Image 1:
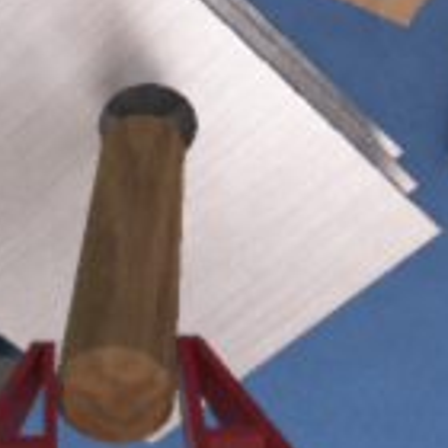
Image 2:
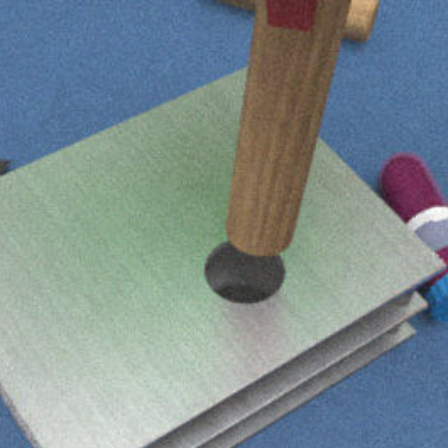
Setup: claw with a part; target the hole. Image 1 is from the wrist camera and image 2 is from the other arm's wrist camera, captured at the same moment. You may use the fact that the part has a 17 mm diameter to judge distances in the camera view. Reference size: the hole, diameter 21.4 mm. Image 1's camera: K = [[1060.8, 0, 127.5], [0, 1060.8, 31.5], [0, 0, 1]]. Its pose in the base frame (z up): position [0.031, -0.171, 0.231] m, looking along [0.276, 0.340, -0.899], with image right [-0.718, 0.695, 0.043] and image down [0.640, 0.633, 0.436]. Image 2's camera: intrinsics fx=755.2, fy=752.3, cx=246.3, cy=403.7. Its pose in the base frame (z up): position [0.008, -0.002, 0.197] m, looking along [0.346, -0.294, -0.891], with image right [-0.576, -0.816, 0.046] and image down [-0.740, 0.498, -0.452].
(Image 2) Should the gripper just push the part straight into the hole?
Not yet. Tilt the part's back end 4° left and 6° closer to the camera, pivoting on its tip. Move the part 2.8 mm left. Then push it straight in.
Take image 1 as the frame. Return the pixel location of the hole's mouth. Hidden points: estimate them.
(148,127)
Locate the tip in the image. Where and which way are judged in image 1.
(143,148)
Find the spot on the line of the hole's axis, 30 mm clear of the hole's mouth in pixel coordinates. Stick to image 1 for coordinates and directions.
(157,209)
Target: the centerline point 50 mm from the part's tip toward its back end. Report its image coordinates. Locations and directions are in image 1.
(125,300)
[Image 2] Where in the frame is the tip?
(258,235)
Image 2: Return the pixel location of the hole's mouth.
(244,270)
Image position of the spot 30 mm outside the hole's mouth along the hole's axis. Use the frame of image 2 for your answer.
(250,190)
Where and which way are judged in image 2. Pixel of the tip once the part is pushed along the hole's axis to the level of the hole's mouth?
(255,266)
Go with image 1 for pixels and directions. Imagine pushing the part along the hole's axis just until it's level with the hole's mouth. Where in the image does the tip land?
(139,116)
